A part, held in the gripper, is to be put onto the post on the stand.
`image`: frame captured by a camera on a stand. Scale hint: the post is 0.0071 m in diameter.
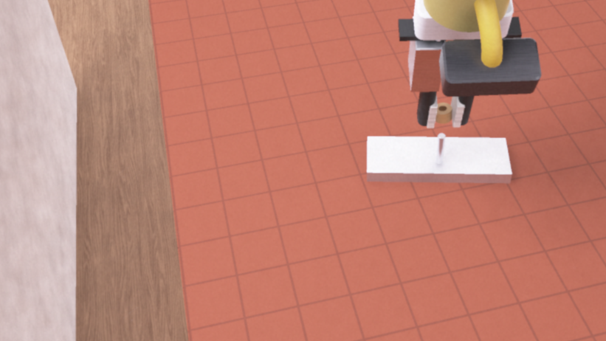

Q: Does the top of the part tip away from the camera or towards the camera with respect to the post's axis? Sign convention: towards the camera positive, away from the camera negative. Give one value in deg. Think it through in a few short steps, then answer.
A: Leading end at (443, 118)
10 mm back along its center line: (442, 109)
If it were straight, that would be at (443, 109)
The difference has a component of 0.2 px away from the camera
At about 0.74 px/mm, that's 0.2 / 0.74 = 0.3 mm
Its top leans asin(0.3 / 10) = 2° that way, so its leading end points towards the camera
Answer: -2

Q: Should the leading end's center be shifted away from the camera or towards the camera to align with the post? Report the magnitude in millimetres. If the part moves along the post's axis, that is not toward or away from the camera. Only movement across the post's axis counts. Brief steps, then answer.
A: Leading end at (443, 118), post at (441, 135)
Gap along the axis ≈ 18.7 mm
Pushed straight on, it lands at (441, 133)
Its miss has a component of 1.9 px away from the camera
Scale that way ≈ 0.75 px/mm
Offset = 1.9 / 0.75 = 2.5 mm
Answer: 2.5 mm towards

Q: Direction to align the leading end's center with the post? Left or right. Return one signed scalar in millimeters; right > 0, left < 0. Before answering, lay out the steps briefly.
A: Leading end at (443, 118), post at (441, 135)
Gap along the axis ≈ 18.7 mm
Pushed straight on, it lands at (441, 133)
Its miss has a component of 0.5 px left
Scale that way ≈ 1.11 px/mm
Offset = 0.5 / 1.11 = 0.5 mm
Answer: 0.5

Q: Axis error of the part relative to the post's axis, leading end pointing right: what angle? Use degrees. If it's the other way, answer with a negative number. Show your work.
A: Leading end at (443, 118)
10 mm back along its center line: (442, 109)
If it were straight, that would be at (443, 109)
The difference has a component of 1.3 px left
At about 1.14 px/mm, that's 1.3 / 1.14 = 1.1 mm
Its top leans asin(1.1 / 10) = 6° that way, so its leading end points right
Answer: 6
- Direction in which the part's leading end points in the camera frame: [0.10, 0.75, 0.66]
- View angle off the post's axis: 47 degrees
